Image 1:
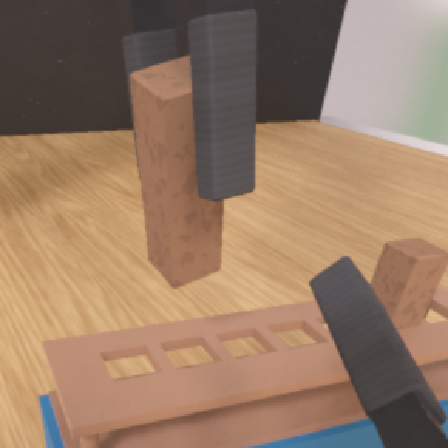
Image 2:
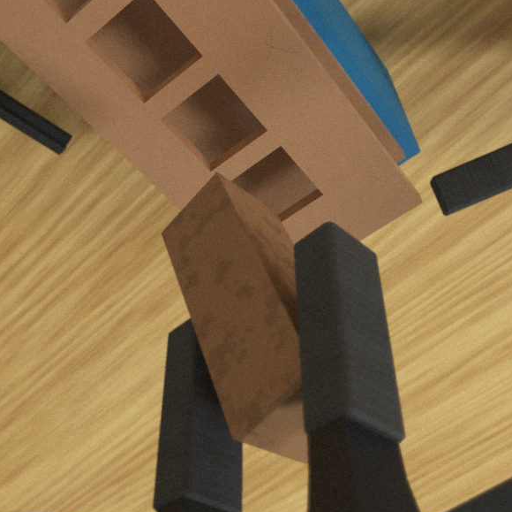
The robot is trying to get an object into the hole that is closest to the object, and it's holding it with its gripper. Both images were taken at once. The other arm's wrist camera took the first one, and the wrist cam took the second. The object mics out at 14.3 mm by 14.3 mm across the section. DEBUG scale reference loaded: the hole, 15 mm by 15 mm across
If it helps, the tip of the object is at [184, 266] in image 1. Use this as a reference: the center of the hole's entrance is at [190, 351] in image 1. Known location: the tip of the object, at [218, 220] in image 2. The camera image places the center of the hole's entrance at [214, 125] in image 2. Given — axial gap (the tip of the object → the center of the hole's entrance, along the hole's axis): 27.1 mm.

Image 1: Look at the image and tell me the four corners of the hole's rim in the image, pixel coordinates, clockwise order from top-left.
[158, 343], [202, 336], [222, 361], [176, 369]
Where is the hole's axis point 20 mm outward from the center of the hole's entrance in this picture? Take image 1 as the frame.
[196, 291]
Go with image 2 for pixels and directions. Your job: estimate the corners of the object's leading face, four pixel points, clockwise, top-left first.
[216, 174], [269, 210], [220, 261], [165, 229]
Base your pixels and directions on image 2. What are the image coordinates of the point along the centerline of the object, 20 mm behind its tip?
[252, 295]
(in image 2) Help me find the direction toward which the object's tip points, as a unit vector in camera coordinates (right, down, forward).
[-0.33, -0.64, 0.70]
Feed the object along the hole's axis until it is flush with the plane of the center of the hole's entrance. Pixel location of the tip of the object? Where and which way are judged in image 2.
[221, 143]
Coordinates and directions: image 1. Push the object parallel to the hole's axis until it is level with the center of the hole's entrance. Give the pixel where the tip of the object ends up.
[176, 351]
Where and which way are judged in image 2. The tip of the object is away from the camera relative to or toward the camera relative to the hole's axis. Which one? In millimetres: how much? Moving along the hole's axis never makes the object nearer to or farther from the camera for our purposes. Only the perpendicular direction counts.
Away, 4 mm
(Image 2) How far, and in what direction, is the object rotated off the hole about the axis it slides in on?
7 degrees counterclockwise
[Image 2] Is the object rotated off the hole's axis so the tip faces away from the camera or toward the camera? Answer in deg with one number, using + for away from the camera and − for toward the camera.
-1
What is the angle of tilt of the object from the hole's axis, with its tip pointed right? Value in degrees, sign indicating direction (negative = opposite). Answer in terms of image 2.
-16
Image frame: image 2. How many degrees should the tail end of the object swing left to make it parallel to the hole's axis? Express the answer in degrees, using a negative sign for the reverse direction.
16
